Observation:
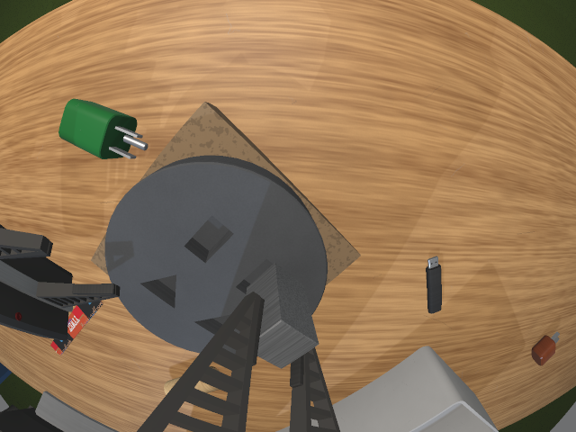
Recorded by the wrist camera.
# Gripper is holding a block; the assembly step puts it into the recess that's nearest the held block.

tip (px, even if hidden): (275, 286)
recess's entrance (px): (267, 286)
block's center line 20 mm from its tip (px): (277, 312)
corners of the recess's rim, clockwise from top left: (235, 287), (266, 258), (299, 284), (268, 309)
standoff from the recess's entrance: 6.1 mm
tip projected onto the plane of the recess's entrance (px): (274, 279)

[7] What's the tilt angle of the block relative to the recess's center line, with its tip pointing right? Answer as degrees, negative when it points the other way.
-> +1

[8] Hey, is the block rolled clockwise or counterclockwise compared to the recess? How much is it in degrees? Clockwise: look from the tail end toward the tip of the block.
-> 0°

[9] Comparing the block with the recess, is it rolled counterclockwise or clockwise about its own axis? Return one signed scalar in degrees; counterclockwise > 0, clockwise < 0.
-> 0

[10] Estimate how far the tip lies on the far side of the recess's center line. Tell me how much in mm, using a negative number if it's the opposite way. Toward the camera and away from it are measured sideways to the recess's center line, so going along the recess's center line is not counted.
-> -3.7

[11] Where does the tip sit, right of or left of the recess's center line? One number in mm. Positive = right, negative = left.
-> +4.1

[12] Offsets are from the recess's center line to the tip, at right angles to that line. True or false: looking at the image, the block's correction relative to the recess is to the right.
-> False

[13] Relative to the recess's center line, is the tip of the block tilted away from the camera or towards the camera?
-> away

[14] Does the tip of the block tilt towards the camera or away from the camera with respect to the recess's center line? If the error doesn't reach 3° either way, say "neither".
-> neither
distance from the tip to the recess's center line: 5.6 mm
